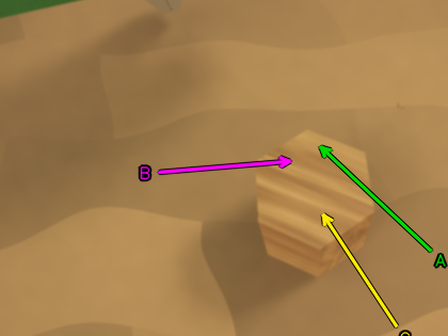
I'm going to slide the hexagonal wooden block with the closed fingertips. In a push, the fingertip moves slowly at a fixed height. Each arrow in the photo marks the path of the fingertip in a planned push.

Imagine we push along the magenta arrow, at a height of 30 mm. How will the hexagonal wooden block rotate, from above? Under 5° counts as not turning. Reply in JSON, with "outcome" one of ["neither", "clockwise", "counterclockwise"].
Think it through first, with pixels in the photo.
The push goes from [159, 172] to [289, 161].
In the photo, it goes mostly right.
The center of mass is at [313, 206]. Projected to the push's height, it's at [313, 195].
The push's line passes above the center of mass.
Pushing right, above the center of mass, turns it clockwise.
Answer: {"outcome": "clockwise"}
